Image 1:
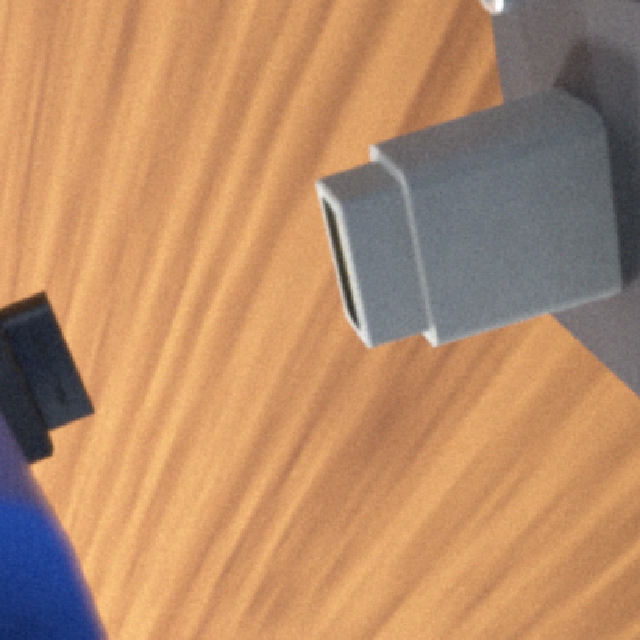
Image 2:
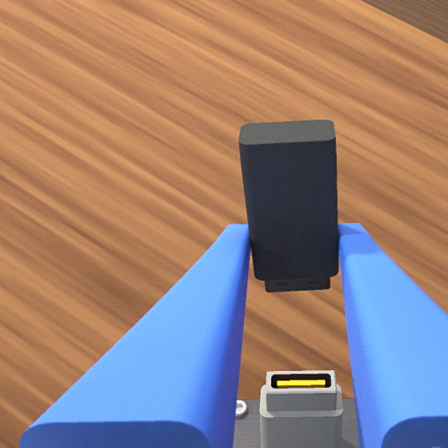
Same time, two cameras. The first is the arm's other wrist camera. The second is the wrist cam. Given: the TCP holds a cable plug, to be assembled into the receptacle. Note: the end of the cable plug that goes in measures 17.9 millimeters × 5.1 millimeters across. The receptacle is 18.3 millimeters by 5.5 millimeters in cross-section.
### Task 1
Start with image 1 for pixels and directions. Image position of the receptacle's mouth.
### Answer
(341, 264)
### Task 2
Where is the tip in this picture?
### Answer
(70, 352)
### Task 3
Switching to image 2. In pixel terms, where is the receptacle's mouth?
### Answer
(301, 380)
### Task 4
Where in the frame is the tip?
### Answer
(297, 285)
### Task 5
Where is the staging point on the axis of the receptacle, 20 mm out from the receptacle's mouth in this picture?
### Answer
(300, 329)
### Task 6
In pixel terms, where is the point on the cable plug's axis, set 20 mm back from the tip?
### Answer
(293, 227)
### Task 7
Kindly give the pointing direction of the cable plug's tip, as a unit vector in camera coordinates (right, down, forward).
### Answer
[0.05, 0.87, 0.49]
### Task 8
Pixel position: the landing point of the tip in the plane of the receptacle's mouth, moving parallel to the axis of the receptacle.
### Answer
(298, 380)
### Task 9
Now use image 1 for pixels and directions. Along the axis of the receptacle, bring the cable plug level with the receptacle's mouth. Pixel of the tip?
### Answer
(342, 269)
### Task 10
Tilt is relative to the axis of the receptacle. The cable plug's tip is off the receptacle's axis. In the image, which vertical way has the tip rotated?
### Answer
Up
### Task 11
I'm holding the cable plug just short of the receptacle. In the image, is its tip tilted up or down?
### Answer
Up
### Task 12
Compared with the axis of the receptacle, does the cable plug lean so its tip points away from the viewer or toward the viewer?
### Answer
Away
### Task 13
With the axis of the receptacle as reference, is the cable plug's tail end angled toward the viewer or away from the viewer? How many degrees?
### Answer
3° toward
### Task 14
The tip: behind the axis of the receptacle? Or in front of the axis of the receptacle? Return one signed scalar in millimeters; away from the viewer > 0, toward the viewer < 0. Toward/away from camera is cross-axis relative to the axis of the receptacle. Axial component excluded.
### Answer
0.5
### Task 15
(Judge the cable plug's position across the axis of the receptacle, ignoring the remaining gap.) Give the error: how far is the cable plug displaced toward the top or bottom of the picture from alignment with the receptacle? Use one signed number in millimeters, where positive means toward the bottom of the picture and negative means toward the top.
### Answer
+0.6 mm
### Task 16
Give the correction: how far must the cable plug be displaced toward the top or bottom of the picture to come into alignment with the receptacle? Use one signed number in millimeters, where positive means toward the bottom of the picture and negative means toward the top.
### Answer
-0.6 mm
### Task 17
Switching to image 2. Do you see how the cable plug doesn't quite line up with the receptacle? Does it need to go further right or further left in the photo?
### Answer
It needs to go further right.
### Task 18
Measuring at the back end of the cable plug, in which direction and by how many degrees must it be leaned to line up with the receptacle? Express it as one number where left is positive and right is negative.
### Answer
-3°
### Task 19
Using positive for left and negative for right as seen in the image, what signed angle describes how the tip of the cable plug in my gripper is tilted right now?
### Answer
-3°
